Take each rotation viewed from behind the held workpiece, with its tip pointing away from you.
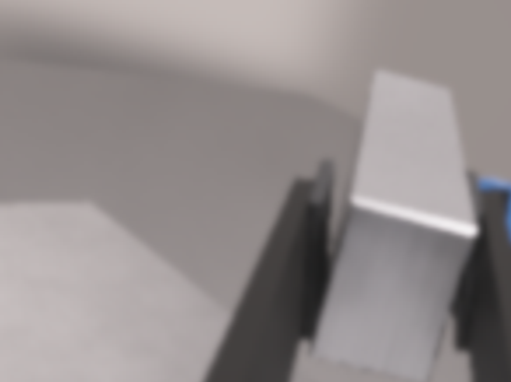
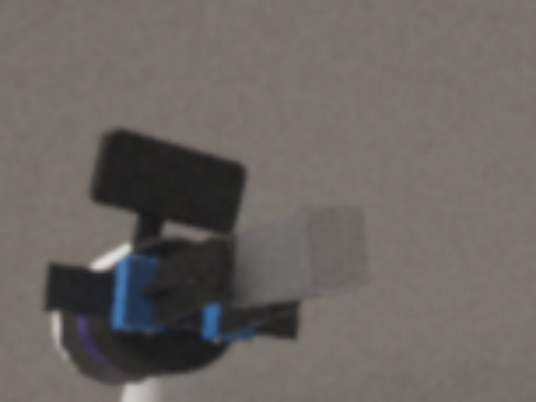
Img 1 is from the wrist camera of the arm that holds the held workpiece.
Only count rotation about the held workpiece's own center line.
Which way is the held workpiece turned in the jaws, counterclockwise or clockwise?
Clockwise
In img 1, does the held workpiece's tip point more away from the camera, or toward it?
Away
